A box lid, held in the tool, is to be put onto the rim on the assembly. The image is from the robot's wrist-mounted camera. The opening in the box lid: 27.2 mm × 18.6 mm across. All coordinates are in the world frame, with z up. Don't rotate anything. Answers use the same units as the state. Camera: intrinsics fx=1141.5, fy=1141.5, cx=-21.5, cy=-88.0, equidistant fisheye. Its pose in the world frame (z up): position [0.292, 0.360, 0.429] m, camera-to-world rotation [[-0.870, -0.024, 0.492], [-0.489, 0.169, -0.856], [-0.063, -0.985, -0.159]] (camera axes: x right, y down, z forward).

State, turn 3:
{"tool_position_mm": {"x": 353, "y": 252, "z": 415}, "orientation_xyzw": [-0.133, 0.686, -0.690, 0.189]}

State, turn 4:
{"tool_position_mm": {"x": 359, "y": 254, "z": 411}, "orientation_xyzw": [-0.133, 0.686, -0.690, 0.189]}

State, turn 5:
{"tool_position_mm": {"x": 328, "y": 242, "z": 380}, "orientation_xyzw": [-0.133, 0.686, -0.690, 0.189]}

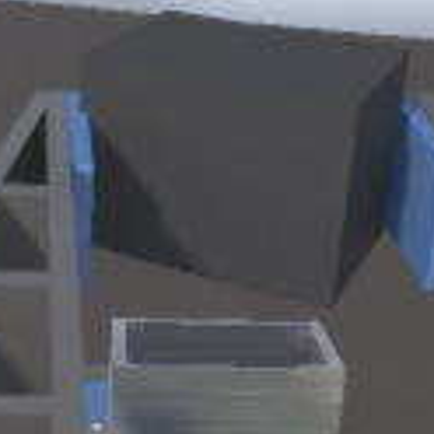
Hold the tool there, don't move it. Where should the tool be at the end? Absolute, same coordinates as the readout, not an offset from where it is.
{"x": 328, "y": 242, "z": 380}
